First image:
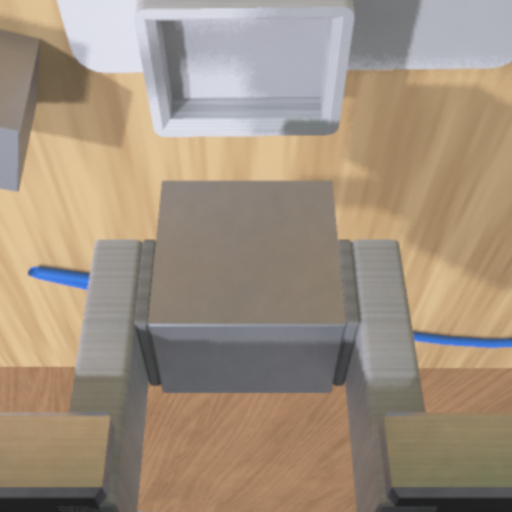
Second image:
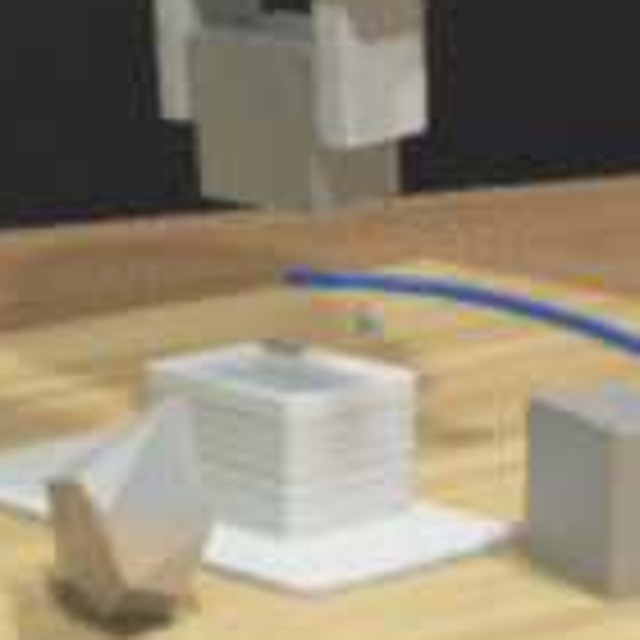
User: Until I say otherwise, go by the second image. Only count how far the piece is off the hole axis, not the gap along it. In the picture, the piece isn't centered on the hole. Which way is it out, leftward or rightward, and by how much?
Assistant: Rightward, 3.5 mm
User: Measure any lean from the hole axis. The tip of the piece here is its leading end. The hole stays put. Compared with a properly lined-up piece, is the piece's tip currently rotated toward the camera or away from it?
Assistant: The tip is rotated 3.6° away from the camera.
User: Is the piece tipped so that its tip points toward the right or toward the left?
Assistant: Its tip points toward the right.
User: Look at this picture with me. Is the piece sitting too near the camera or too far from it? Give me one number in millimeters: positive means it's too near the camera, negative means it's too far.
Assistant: -3.8 mm
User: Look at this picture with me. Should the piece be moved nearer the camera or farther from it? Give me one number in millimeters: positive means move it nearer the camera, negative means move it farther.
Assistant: +3.8 mm
